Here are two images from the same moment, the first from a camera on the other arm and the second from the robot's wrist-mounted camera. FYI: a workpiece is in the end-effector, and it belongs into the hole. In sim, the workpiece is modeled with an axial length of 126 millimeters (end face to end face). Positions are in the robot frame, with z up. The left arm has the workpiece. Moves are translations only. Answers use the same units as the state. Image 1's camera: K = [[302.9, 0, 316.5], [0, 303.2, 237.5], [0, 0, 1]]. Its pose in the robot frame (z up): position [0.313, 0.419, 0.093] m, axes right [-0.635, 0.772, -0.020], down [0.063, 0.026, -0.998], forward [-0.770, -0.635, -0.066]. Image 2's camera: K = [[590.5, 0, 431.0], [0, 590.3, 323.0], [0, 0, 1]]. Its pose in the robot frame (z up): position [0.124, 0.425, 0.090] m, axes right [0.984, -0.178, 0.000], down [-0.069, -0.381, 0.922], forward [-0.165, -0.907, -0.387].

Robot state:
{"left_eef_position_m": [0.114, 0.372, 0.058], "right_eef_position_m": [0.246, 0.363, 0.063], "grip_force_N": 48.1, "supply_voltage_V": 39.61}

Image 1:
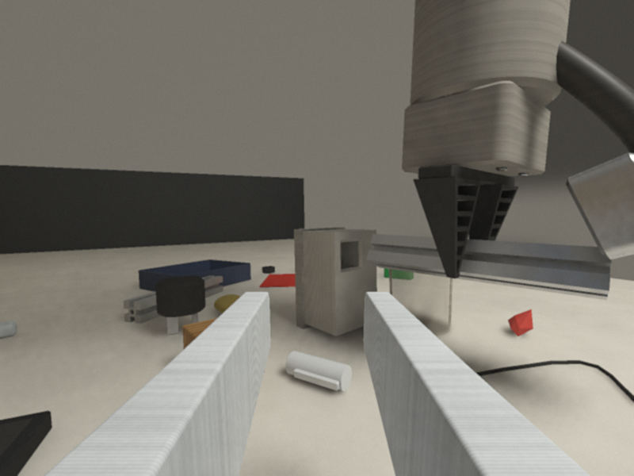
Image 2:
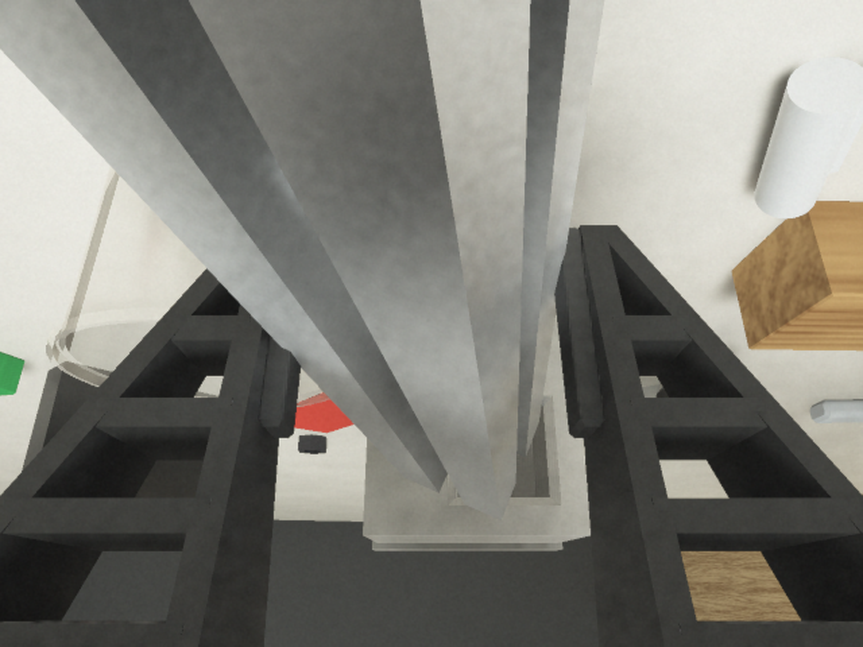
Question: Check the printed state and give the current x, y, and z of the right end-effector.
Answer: [0.246, 0.363, 0.063]
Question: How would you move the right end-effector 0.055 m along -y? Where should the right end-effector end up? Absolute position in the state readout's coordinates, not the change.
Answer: [0.246, 0.308, 0.063]
